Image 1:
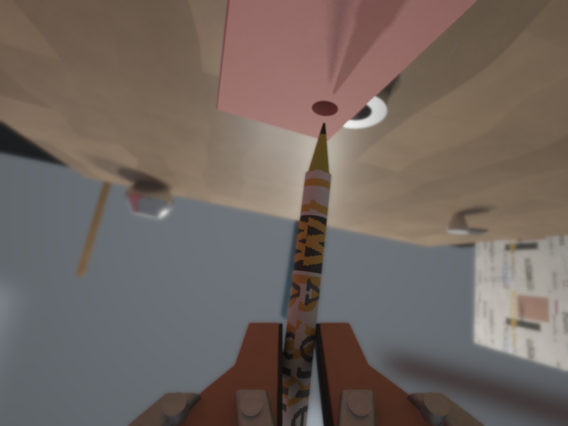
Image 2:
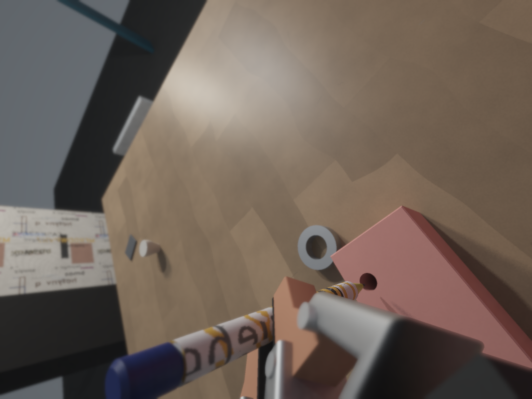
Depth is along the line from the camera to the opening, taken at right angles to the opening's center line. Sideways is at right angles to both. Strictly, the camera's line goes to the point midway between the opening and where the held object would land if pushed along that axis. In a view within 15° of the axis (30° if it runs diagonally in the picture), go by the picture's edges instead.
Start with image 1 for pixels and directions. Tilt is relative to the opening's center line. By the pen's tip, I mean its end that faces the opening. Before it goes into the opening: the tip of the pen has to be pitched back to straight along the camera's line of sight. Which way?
Toward the lens
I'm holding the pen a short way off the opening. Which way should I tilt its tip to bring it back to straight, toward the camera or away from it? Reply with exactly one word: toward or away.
toward
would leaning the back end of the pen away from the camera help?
yes
